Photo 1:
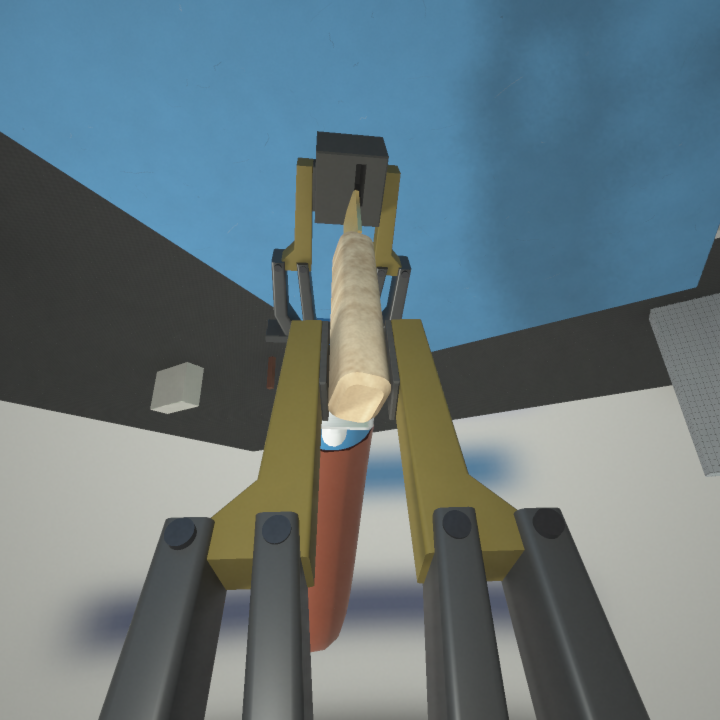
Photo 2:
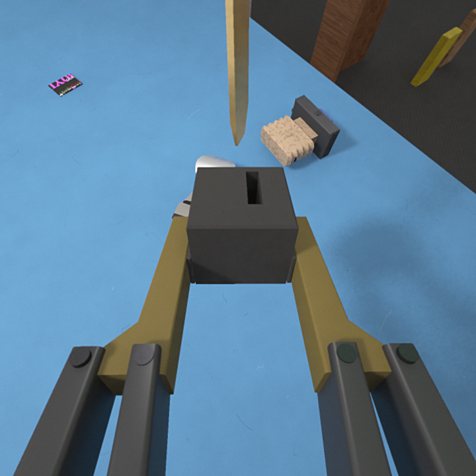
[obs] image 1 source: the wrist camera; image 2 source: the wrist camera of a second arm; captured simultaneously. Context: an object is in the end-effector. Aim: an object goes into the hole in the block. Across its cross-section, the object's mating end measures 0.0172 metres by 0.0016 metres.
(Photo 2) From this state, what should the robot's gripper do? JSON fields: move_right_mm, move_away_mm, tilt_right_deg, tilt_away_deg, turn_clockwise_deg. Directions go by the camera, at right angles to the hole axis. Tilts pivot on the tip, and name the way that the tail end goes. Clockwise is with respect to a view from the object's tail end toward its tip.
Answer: {"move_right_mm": 5.2, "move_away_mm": 0.9, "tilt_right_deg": 2, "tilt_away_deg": -2, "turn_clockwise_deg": -14}
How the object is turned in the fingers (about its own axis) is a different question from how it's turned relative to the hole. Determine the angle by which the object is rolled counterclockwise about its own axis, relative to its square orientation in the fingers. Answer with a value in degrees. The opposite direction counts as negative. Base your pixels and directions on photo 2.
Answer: -19
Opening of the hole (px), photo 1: (359, 185)
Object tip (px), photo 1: (350, 202)
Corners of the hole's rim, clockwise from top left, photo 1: (356, 163), (366, 164), (362, 206), (352, 205)
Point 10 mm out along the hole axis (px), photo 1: (360, 194)
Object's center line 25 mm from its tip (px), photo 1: (351, 225)
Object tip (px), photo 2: (240, 139)
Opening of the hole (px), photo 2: (253, 186)
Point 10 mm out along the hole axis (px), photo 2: (255, 161)
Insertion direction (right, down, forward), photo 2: [-0.01, 0.70, 0.71]
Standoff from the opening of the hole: 17.8 mm
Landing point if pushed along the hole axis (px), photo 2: (239, 187)
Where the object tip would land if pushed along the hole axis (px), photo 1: (349, 186)
